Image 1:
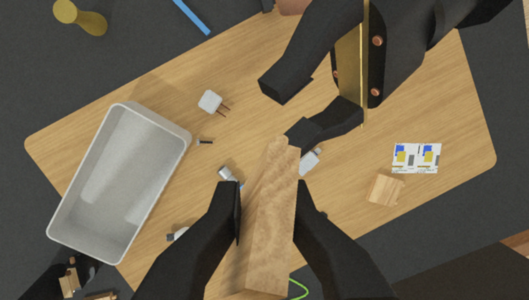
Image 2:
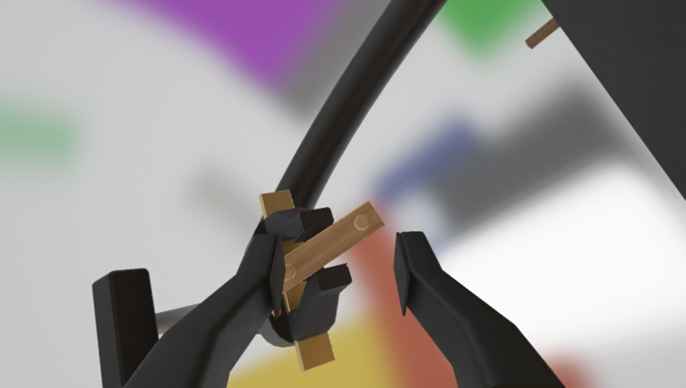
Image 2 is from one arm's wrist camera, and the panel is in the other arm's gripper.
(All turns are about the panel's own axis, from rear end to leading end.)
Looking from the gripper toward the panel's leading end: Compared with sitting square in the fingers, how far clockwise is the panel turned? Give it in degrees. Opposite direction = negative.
+17

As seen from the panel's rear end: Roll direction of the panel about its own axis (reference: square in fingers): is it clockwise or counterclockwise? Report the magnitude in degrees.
17° clockwise
